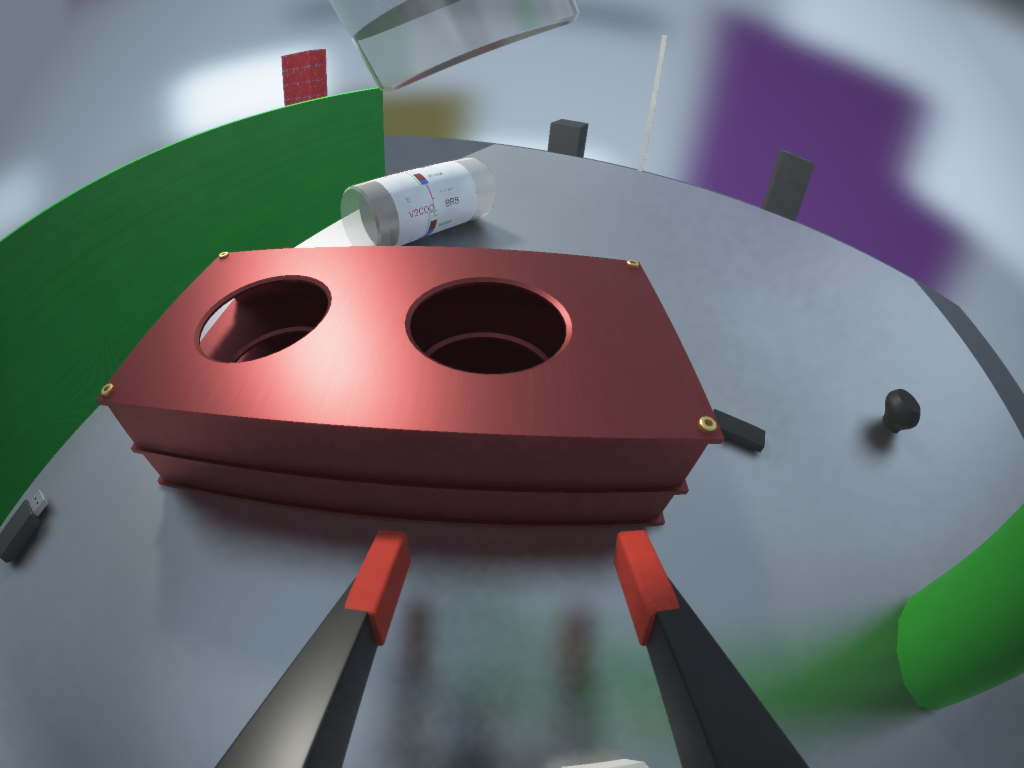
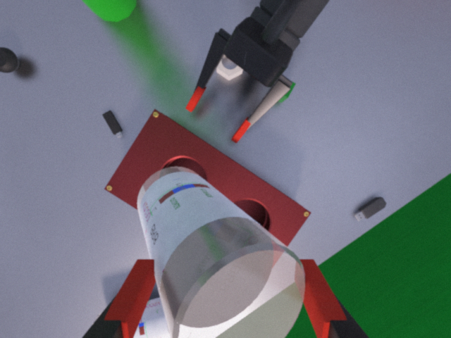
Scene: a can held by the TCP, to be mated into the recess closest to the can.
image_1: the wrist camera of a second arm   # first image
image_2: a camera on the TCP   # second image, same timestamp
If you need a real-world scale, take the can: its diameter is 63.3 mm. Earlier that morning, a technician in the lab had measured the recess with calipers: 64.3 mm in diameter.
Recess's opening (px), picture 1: (488, 318)
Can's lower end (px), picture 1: (479, 50)
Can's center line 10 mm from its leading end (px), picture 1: (466, 22)
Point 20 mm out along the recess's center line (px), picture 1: (491, 275)
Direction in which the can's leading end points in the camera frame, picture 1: [0.36, 0.61, 0.71]
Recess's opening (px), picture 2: (182, 181)
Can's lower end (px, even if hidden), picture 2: (173, 199)
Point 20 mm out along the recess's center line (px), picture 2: (180, 183)
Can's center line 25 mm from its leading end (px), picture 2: (180, 210)
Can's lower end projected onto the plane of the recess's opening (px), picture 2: (188, 183)
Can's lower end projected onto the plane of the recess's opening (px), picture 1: (468, 320)
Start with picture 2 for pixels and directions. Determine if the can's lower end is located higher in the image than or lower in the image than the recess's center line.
Lower
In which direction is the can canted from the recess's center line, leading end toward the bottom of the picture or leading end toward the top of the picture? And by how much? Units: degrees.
Up, 9°
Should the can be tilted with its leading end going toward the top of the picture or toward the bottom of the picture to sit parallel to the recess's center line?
Down
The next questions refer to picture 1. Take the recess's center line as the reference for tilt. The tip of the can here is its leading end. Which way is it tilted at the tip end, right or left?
right
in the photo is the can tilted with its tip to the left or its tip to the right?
right
